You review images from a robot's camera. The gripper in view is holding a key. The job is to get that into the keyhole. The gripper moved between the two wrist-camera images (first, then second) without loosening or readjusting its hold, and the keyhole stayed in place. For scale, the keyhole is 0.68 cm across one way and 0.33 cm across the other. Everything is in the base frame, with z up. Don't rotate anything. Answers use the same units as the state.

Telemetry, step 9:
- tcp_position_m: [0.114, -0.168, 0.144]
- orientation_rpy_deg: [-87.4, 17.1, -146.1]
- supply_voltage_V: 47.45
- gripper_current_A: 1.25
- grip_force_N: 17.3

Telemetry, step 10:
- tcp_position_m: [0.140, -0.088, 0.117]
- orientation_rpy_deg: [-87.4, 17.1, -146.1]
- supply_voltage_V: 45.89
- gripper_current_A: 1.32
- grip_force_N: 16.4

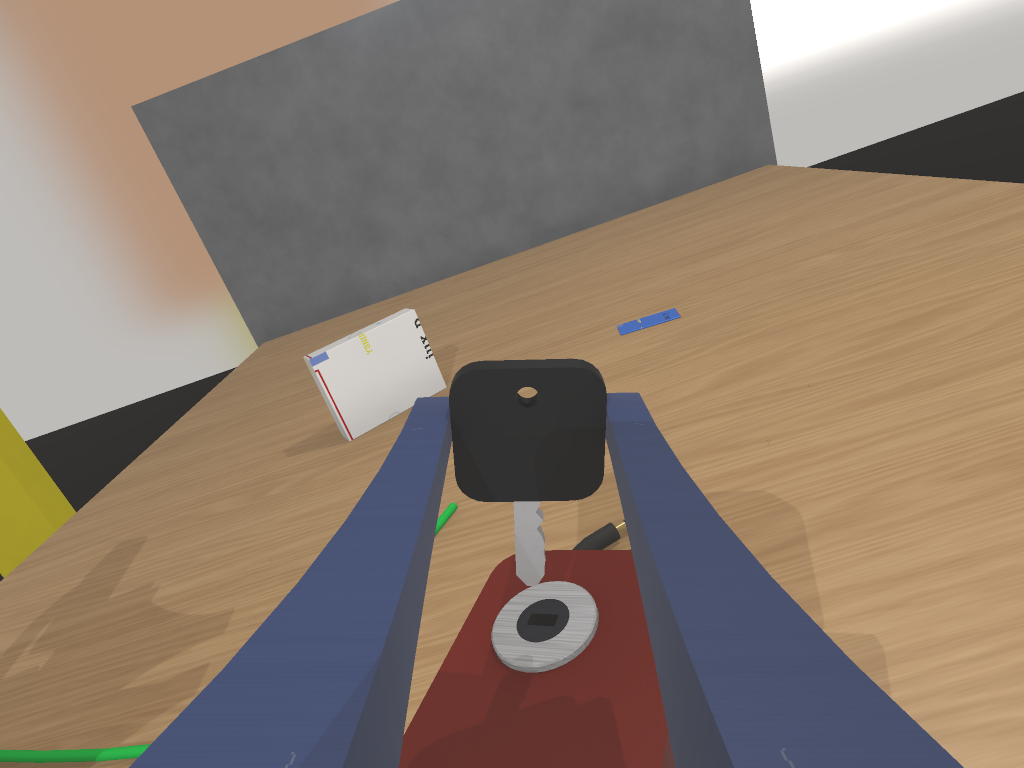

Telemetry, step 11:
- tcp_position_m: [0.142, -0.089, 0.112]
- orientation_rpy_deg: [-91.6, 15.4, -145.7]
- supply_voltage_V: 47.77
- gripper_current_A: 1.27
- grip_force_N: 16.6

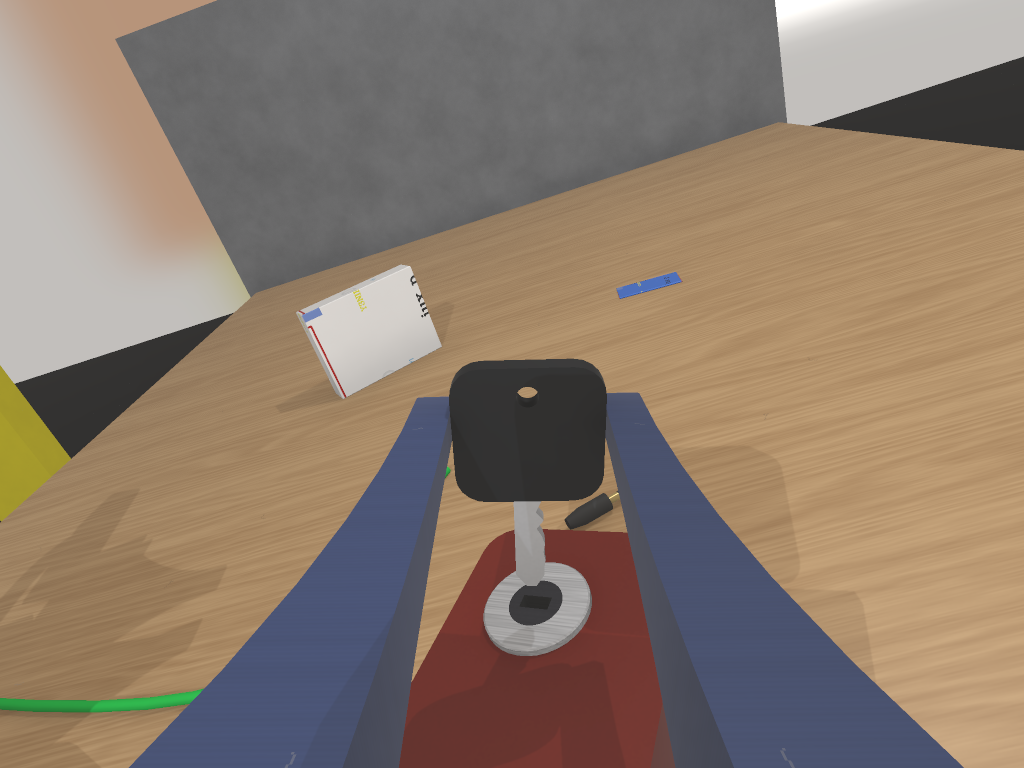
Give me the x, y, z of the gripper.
[0.142, -0.089, 0.112]

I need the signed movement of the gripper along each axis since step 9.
[0.028, 0.079, -0.032]
